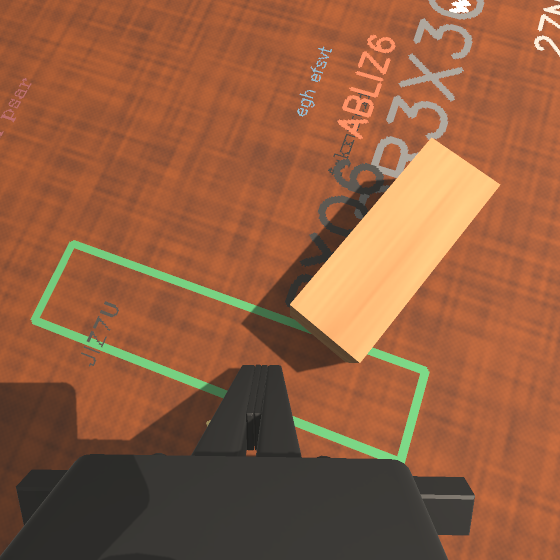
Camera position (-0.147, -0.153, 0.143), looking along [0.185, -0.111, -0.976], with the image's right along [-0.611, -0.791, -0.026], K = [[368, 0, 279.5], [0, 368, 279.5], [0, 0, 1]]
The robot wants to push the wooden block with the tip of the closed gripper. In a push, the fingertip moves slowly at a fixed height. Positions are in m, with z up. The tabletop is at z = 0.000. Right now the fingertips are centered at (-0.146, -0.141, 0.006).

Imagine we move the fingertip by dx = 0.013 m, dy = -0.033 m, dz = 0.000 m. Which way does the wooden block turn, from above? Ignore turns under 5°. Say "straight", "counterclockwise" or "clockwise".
clockwise

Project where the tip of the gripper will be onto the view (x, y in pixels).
(310, 296)
